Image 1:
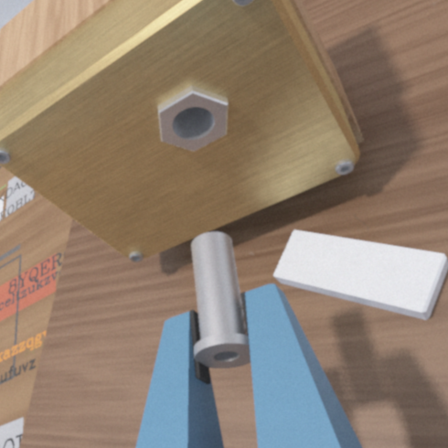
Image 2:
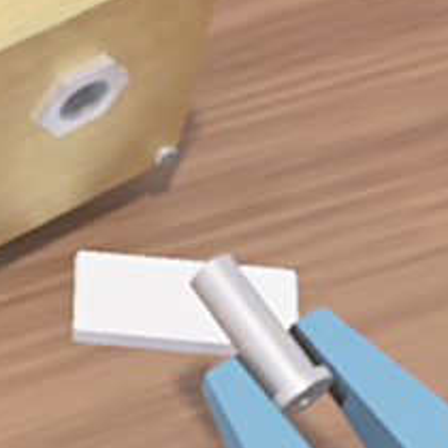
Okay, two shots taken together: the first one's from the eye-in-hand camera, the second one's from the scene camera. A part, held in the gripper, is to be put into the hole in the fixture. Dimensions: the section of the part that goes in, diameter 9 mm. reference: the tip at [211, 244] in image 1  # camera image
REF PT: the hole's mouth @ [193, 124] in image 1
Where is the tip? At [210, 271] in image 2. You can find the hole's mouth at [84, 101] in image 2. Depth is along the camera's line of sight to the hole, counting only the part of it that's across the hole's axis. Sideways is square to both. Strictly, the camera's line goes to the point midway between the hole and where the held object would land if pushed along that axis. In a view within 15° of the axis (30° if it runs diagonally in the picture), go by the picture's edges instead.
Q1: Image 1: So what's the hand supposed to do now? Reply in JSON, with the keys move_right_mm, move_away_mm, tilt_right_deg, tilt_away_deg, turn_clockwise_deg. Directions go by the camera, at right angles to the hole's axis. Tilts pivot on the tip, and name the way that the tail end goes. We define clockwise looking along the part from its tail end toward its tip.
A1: {"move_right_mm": -0.7, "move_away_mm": -0.2, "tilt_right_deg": 0, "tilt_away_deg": 0, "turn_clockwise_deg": 0}

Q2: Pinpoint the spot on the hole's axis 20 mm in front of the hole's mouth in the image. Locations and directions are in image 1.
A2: [200, 178]

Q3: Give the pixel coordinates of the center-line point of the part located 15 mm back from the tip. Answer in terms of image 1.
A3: [219, 302]

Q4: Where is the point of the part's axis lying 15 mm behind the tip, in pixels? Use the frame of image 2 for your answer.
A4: [261, 341]

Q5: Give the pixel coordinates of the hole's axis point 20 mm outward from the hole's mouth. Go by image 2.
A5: [144, 183]

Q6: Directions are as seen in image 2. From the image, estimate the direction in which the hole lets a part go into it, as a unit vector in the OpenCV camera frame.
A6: [-0.50, -0.68, 0.53]

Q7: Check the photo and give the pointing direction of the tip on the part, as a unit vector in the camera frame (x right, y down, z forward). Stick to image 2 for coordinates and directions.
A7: [-0.51, -0.68, 0.53]

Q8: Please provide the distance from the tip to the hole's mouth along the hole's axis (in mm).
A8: 40

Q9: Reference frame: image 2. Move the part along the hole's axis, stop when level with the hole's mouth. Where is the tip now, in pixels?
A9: [86, 101]

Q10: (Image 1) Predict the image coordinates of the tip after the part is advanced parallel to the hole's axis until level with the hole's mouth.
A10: [196, 124]
